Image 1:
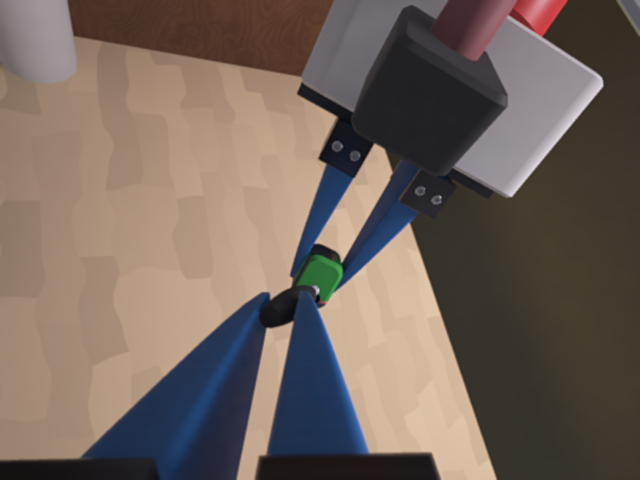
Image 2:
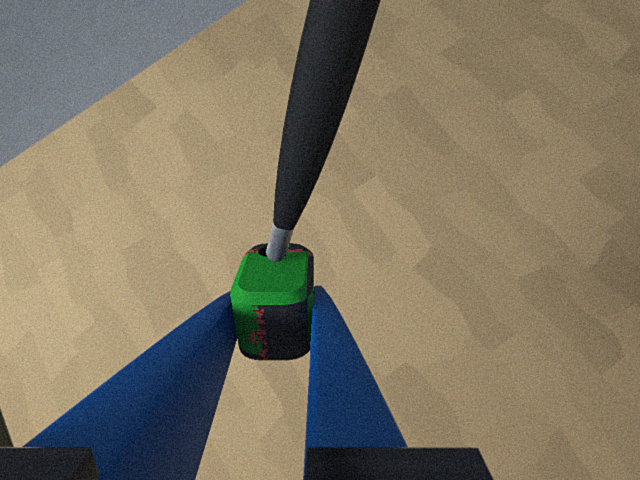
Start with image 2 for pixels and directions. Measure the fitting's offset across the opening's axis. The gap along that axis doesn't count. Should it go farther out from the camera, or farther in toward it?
Farther out from the camera, 4.6 mm.
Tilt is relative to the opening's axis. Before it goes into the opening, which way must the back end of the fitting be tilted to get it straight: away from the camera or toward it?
The back end must be tilted 19° away from the camera.
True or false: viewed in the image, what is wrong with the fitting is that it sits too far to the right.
True
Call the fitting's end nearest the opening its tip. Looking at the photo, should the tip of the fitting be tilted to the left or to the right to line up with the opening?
To the right.
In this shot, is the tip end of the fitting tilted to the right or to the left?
It's tilted to the left.
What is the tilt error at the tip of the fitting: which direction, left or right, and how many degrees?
Left, 13°
